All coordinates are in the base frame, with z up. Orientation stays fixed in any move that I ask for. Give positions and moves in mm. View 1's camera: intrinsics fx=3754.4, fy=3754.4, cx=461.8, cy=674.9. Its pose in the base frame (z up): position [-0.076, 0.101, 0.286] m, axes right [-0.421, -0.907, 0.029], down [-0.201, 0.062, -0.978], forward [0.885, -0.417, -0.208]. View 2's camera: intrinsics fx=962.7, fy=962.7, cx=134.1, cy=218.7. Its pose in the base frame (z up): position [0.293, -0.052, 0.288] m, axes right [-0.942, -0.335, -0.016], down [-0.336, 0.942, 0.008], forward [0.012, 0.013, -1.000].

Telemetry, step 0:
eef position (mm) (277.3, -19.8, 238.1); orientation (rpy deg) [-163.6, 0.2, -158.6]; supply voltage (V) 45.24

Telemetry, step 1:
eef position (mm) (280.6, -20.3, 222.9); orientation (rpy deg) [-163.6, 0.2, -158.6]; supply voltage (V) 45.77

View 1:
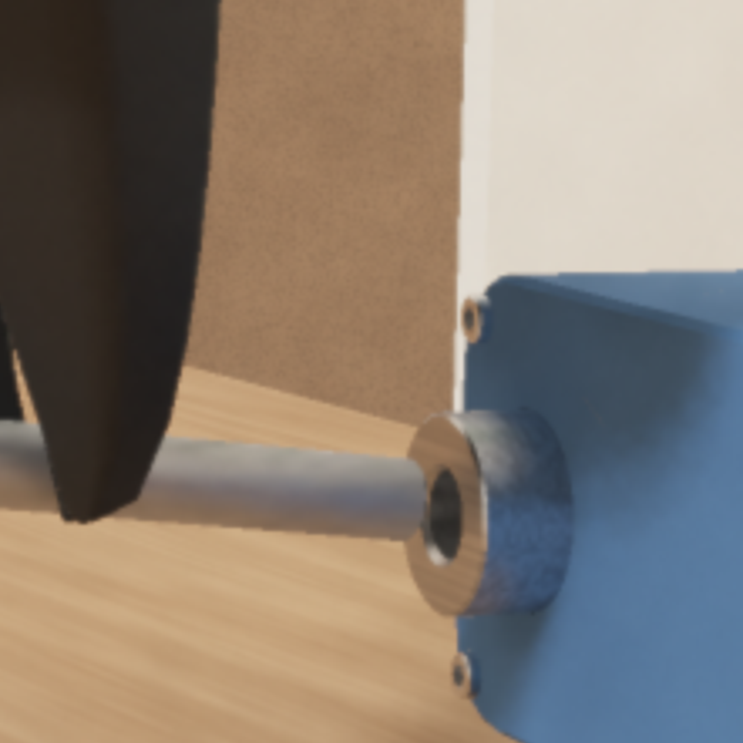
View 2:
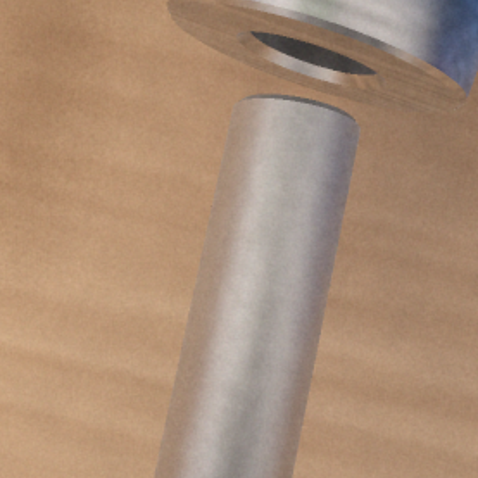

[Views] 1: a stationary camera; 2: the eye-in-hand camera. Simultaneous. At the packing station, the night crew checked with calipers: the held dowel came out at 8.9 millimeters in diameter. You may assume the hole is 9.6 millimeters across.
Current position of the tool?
(280.6, -20.3, 222.9)

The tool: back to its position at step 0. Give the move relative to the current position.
(-3.3, 0.5, 15.2)

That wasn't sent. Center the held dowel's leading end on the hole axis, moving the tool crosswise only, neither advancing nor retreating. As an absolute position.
(280.8, -20.3, 221.1)
